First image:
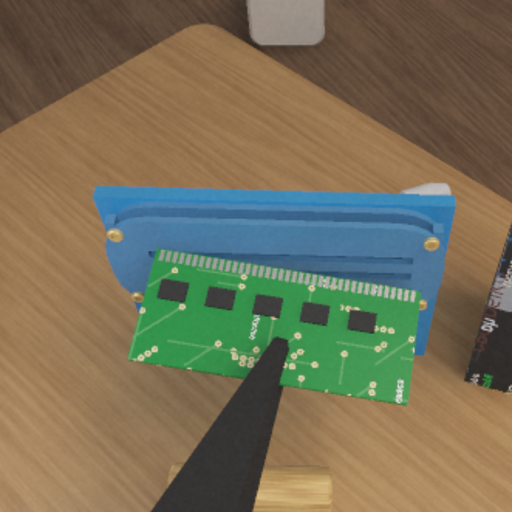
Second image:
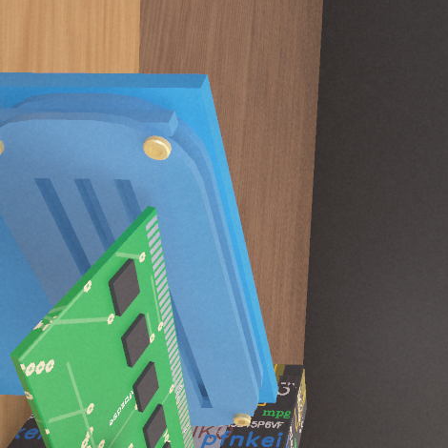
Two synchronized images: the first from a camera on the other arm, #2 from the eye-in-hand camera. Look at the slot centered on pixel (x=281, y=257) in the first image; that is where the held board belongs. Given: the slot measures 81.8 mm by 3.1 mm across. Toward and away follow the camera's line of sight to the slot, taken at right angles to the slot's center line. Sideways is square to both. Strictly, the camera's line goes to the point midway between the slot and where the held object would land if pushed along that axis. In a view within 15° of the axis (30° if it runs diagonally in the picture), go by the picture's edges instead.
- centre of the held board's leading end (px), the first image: (289, 270)
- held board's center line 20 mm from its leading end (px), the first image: (277, 331)
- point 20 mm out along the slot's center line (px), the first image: (276, 310)
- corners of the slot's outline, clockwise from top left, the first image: (149, 251), (412, 258), (411, 264), (151, 257)
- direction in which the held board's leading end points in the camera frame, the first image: [0.15, -0.93, 0.35]
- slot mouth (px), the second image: (172, 314)
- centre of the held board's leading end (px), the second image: (176, 348)
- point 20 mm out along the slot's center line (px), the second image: (143, 396)
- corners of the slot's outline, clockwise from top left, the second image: (114, 181), (130, 181), (212, 407), (201, 406)
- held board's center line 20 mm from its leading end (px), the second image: (123, 427)
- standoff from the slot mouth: 6.7 mm
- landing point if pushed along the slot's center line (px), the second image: (184, 323)
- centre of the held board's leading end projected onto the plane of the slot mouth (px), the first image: (290, 253)
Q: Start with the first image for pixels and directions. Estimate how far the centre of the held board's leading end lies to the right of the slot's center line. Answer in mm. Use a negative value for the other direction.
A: 2.9
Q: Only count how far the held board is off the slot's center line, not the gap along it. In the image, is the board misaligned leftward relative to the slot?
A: No
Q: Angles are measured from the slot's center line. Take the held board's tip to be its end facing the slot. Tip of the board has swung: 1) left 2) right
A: 2
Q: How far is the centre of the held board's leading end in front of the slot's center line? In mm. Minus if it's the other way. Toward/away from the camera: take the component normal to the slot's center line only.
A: 2.5
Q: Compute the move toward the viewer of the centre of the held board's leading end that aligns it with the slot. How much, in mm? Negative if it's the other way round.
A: -2.5
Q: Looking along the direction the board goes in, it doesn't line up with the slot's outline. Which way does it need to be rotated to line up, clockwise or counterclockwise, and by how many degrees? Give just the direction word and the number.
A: counterclockwise 4.4
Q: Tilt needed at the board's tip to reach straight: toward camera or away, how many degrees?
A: Away, 12.8°
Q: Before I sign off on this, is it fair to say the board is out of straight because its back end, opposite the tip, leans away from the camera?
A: Yes
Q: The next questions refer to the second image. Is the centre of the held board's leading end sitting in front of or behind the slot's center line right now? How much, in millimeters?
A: behind, 2.0 mm
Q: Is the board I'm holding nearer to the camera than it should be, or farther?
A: It's farther than it should be.
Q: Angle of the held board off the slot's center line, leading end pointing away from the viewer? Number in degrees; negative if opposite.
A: 1.5
